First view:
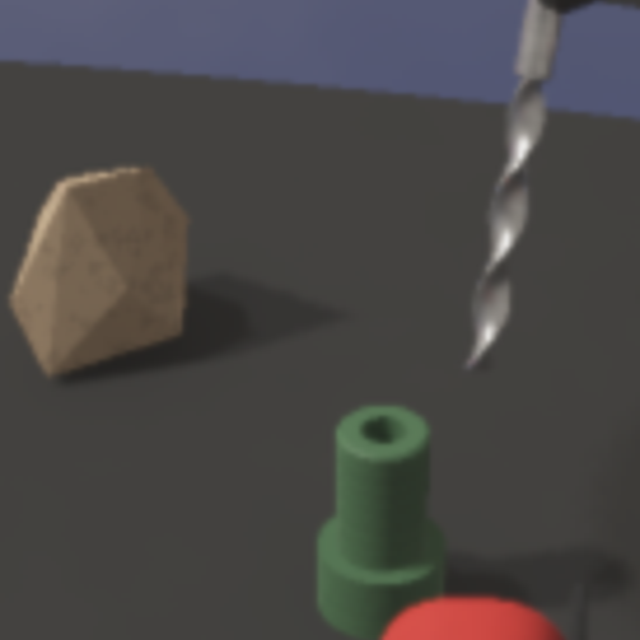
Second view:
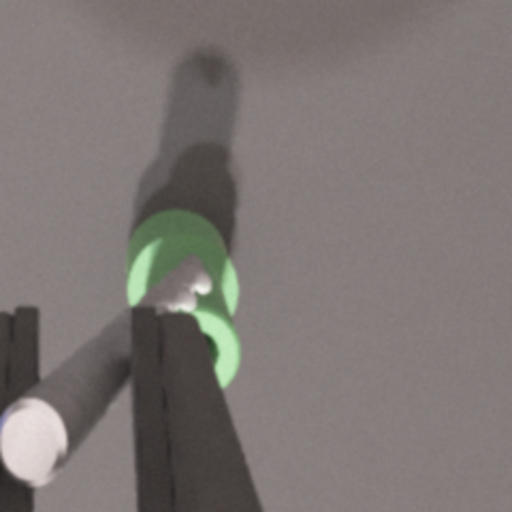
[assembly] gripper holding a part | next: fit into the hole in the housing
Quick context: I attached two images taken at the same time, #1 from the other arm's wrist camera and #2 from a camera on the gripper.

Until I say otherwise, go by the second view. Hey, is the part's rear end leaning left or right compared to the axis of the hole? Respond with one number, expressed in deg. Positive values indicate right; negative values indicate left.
-12
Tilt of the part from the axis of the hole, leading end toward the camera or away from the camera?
away
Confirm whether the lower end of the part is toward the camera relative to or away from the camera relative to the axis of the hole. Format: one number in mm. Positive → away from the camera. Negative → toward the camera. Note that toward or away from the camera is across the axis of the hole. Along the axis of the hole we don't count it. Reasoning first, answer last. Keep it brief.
The second view: leading end at [198, 273], hole at [197, 353]
The first view: leading end at [479, 368], hole at [383, 429]
Let g be the gap along the axis, d the offset away from the second view's camera, and s the offset to the right in the second view
s ≈ 2.1 mm
In the second view it looks -6.7 mm out along the axis: 0.47 g + 0.88 d - 0.02 s = -6.7
In the first view it looks 6.3 mm out along the axis: 0.82 g - 0.33 d - 0.46 s = 6.3
Solving: g = 4.8 mm, d = -10.1 mm
Answer: -10.1
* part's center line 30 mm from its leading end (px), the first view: [534, 69]
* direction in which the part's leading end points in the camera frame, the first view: [-0.19, 0.94, 0.28]
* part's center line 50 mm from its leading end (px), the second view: [47, 425]
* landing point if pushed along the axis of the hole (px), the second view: [192, 253]
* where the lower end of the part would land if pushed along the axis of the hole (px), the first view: [477, 407]
